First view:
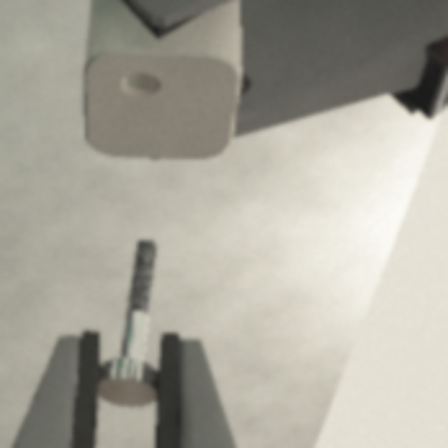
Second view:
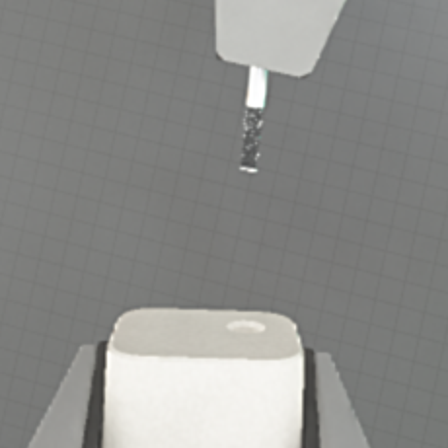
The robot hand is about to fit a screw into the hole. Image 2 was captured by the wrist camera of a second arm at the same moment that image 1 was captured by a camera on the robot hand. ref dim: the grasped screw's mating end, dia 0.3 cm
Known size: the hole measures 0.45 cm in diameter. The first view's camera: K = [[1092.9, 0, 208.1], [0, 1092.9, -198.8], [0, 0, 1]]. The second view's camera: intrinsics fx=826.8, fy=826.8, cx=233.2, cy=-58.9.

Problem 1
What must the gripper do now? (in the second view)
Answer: Tilt the screw's back end 4° to the left and 6° toward the viewer, pivoting on its leading end. Move the screw 2 mm away from the viewer. Then slide it straight in.
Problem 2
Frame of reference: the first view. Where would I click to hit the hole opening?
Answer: (140, 85)
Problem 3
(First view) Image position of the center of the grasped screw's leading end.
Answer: (147, 244)
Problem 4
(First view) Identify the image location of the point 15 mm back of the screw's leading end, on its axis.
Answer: (130, 361)
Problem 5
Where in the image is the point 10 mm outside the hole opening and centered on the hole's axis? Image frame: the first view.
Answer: (137, 147)
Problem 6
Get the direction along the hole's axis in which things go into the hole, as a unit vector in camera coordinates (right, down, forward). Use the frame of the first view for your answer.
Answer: [0.00, -0.65, 0.76]
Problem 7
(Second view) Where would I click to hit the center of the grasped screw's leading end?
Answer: (248, 169)
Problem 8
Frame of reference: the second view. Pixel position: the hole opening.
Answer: (245, 326)
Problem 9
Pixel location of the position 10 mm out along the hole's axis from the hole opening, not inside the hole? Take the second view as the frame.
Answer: (248, 258)
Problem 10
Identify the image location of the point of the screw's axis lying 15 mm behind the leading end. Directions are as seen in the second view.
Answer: (258, 71)
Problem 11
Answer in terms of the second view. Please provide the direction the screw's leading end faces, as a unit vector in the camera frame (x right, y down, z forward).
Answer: [-0.11, 0.97, -0.23]
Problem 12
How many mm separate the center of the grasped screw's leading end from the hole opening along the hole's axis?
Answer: 23 mm
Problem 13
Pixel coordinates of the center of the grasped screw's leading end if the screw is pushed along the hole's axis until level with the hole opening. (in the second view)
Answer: (242, 330)
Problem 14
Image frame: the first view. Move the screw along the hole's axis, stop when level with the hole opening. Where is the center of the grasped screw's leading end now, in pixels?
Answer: (153, 88)
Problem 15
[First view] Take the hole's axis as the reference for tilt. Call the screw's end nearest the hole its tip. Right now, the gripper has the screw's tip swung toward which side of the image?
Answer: Right
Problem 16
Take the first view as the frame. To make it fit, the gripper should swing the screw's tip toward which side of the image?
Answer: Left
